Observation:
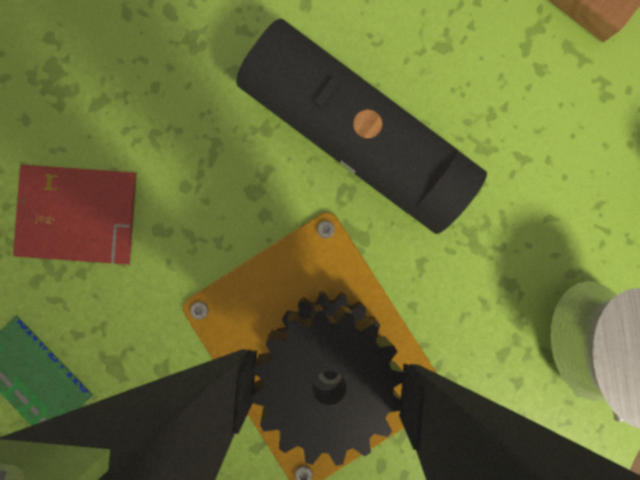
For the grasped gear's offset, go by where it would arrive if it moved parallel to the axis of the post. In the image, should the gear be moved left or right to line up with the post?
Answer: Right
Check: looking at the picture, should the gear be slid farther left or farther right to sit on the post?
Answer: Farther right
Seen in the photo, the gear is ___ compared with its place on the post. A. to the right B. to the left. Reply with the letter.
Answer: B
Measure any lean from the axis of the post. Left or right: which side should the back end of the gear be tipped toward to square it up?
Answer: Left
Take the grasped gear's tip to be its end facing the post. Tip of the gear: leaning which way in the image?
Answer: Left
